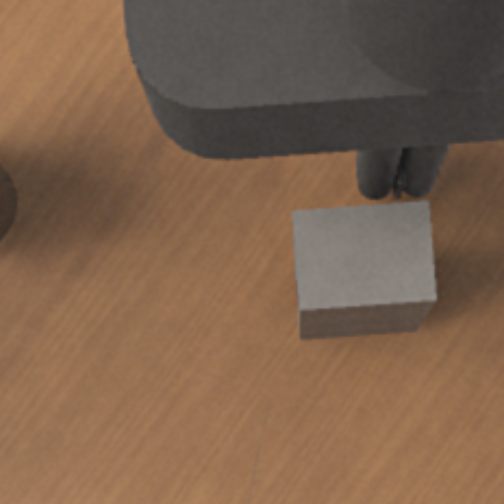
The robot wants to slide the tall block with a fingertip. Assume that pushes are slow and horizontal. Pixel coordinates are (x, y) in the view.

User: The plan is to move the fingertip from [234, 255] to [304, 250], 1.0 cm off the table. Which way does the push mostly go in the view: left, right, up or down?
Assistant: right

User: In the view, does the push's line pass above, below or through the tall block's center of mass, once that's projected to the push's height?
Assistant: Above it

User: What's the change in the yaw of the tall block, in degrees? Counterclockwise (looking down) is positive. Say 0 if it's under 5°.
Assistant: -20
